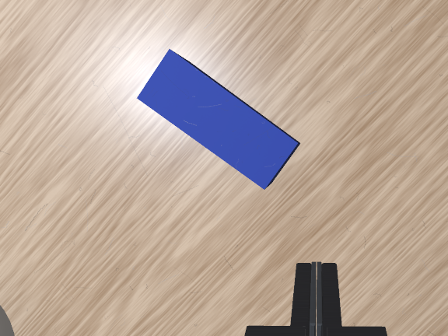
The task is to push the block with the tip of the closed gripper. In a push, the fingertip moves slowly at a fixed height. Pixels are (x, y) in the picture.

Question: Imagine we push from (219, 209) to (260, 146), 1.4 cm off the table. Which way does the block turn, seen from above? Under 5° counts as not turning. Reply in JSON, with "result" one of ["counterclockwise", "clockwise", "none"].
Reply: {"result": "counterclockwise"}
